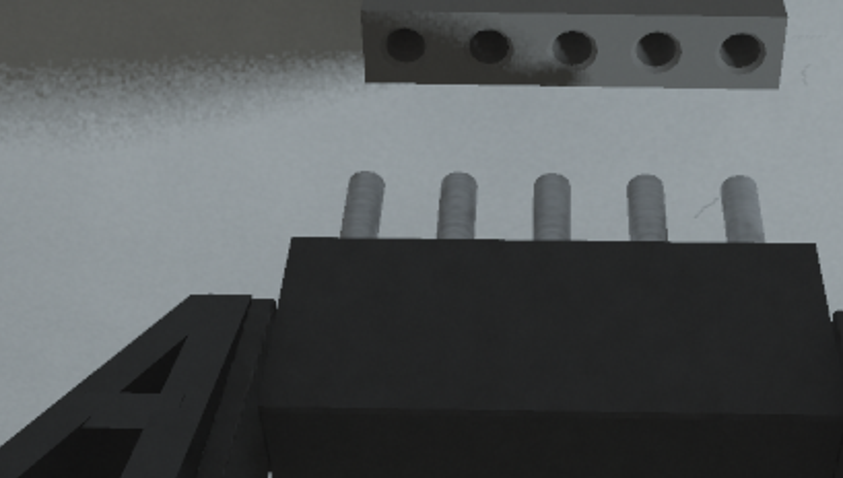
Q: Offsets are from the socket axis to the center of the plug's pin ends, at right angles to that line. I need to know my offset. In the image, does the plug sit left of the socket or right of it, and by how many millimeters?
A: Left of it, 1.8 mm
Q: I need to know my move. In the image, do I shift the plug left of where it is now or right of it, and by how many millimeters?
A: Right of it, 1.8 mm
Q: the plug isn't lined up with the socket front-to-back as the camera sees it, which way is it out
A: back, away from the camera
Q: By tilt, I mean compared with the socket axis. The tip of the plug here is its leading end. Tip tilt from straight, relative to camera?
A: 6° toward the camera.
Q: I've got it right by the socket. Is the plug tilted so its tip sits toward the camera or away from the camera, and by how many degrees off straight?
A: Tip toward the camera, 6°
